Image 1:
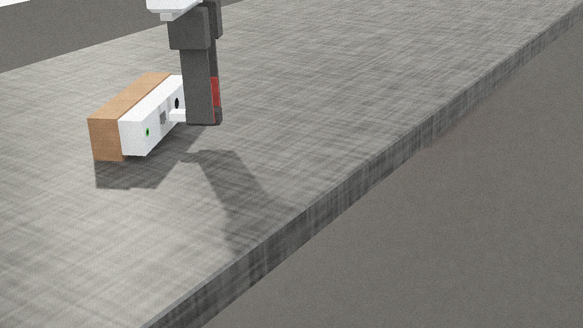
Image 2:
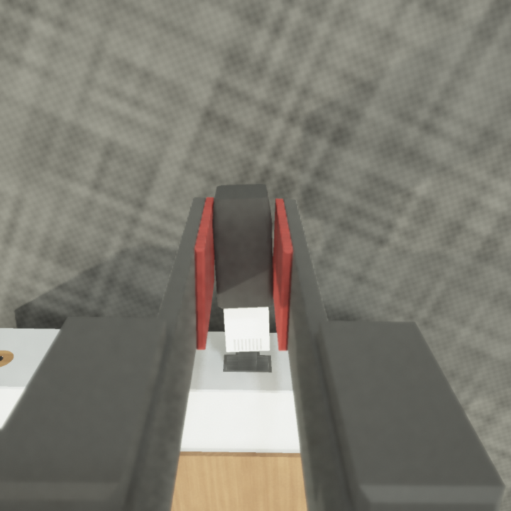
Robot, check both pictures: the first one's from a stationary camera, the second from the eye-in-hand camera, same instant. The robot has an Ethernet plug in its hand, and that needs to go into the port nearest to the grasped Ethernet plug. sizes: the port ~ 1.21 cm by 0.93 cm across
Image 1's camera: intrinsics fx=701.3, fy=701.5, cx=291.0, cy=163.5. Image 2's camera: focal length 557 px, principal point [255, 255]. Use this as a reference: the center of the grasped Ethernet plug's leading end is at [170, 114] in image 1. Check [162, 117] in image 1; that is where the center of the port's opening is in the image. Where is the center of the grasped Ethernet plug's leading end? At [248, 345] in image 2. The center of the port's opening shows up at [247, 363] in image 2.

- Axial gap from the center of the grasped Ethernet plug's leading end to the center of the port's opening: 7.6 mm
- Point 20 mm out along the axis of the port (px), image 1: [184, 117]
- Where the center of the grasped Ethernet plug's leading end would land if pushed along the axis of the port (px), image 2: [247, 368]
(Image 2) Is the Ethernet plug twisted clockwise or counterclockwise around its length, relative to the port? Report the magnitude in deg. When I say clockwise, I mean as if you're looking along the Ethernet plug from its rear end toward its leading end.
0°
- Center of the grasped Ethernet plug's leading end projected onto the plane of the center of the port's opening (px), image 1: [162, 114]
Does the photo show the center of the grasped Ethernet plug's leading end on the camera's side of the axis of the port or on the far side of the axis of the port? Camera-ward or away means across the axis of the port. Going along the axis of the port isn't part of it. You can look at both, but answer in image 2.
Camera's side
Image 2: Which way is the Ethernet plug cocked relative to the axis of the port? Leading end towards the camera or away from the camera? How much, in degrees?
1° towards
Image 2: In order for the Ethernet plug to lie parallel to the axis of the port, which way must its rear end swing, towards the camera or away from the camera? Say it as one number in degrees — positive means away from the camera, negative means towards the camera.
-1
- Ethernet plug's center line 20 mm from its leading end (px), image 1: [193, 115]
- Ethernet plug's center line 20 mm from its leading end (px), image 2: [245, 279]
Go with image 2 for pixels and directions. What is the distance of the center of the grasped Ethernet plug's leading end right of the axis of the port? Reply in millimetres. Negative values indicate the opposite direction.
0.0
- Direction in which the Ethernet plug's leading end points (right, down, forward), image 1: [-0.99, -0.03, 0.13]
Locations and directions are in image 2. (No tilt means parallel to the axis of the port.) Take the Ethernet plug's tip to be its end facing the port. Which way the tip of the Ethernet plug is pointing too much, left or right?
It points too much to the right.
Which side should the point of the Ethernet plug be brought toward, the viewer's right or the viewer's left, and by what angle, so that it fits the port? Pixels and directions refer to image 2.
The viewer's left, 3°
